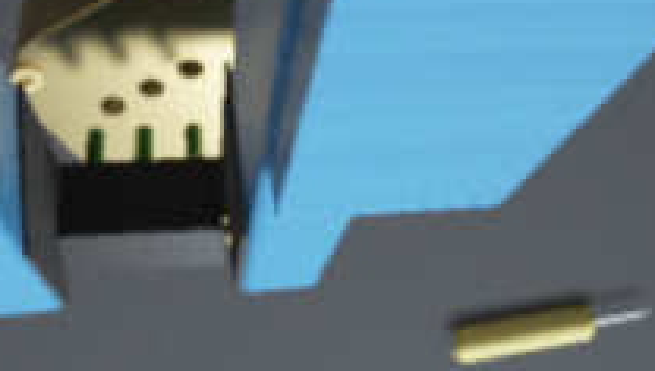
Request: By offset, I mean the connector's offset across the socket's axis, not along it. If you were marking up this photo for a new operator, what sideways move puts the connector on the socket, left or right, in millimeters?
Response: Right, 1.0 mm
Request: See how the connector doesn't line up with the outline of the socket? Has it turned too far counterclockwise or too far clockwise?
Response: clockwise
